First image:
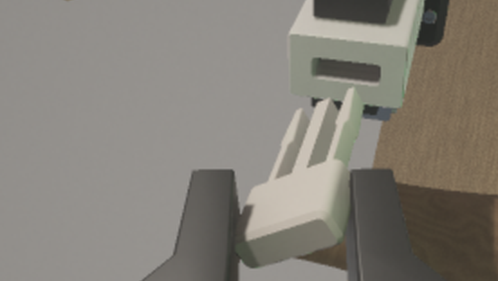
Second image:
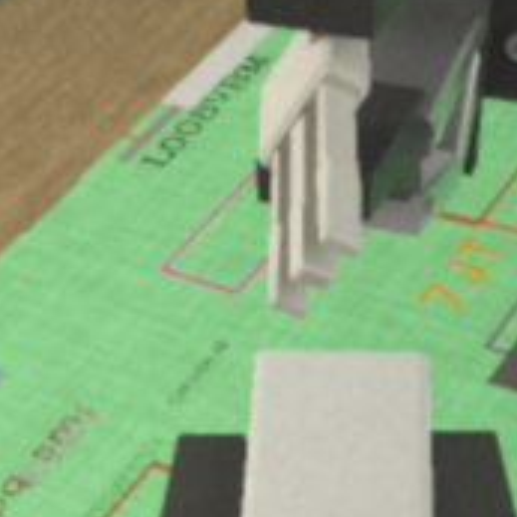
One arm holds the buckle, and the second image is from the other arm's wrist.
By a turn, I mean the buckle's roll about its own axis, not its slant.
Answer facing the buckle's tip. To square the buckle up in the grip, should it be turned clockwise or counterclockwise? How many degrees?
30° counterclockwise
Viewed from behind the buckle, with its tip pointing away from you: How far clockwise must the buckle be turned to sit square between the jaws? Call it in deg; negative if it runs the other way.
30
